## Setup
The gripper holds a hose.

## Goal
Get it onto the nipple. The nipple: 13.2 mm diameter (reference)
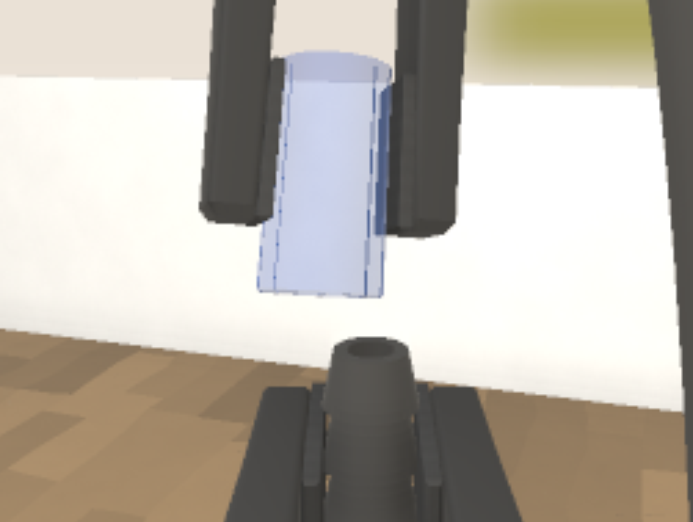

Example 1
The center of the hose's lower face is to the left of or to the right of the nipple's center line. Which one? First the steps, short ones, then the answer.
Lower end at (319, 294), nipple at (370, 349)
Gap along the axis ≈ 4.8 mm
Pushed straight on, it lands at (319, 329)
Its miss has a component of 51.5 px to the left
Scale that way ≈ 7.18 px/mm
Offset = 51.5 / 7.18 = 7.2 mm
Final answer: Left
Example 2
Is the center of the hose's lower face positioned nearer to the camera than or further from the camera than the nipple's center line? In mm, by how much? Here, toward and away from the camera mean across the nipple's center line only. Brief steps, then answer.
Lower end at (319, 294), nipple at (370, 349)
Gap along the axis ≈ 4.8 mm
Pushed straight on, it lands at (319, 329)
Its miss has a component of 20.1 px further from the camera
Scale that way ≈ 2.45 px/mm
Offset = 20.1 / 2.45 = 8.2 mm
Final answer: 8.2 mm further
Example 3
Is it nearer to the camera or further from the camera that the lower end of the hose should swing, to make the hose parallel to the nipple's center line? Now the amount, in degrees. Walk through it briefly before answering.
If it were straight, the hose would be seen about 74° from end-on
It's seen about 91° from end-on
Its top leans 91 - 74 = 17° further from the camera, so its lower end points nearer to the camera
Final answer: 17° further
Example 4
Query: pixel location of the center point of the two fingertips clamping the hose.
(326, 228)
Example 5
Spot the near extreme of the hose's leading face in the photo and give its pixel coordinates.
(318, 292)
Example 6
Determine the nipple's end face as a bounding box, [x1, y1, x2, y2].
[333, 336, 408, 363]
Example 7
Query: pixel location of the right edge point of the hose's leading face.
(382, 298)
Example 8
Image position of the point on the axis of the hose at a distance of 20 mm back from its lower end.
(328, 155)
